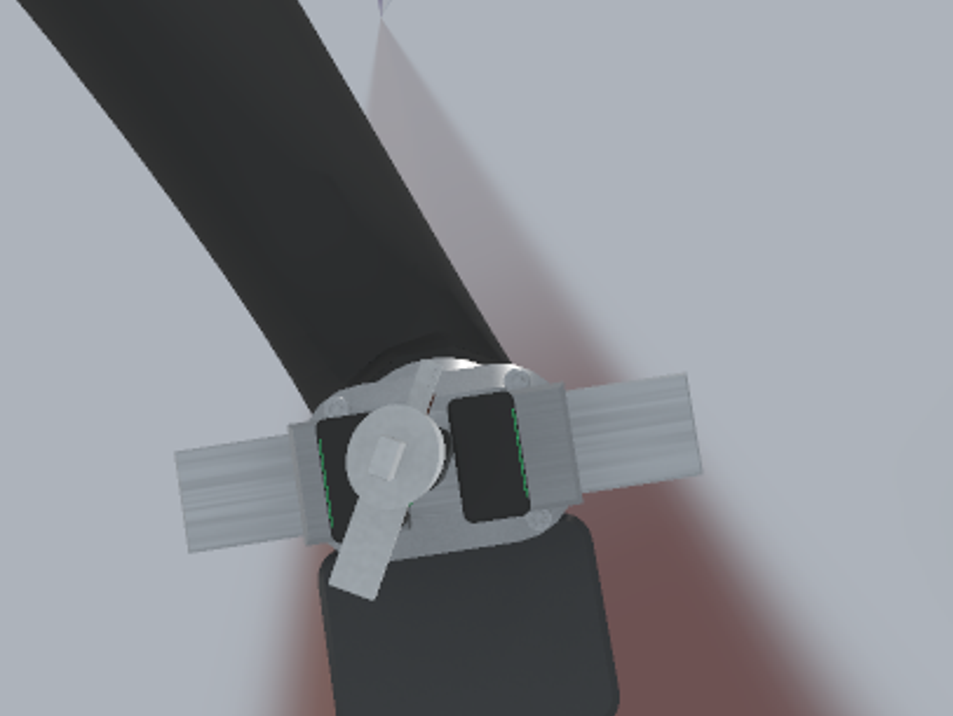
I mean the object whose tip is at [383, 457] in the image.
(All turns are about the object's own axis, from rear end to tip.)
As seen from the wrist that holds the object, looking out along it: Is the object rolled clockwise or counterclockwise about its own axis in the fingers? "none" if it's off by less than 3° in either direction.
Counterclockwise

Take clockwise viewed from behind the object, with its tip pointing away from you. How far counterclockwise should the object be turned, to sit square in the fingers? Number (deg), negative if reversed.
-28
